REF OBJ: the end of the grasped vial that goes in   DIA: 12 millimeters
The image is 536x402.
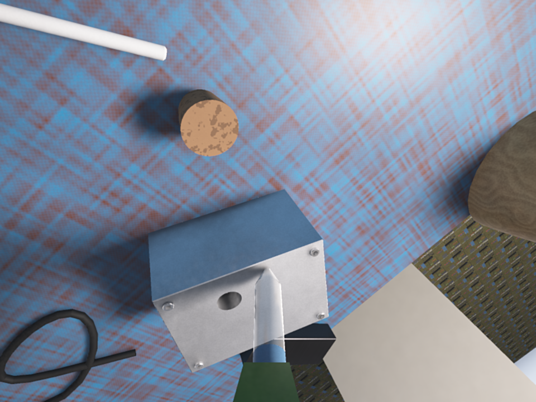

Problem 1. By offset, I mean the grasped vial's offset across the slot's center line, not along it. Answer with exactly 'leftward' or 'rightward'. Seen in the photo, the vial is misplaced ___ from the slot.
rightward
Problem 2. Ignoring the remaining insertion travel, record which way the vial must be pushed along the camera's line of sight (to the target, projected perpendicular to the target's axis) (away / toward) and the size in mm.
Away, 10.4 mm
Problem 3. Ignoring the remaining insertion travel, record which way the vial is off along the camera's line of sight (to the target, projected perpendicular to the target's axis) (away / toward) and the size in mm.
Toward, 10.4 mm
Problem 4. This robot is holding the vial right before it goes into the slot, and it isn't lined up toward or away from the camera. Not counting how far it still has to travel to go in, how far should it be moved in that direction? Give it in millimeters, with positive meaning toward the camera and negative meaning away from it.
-10.4 mm
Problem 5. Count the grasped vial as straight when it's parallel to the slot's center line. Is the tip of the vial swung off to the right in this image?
Yes.
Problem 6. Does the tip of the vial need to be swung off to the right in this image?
No.
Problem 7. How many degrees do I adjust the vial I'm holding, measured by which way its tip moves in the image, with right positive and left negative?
-17°
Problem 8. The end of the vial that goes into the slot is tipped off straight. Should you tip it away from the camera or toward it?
toward
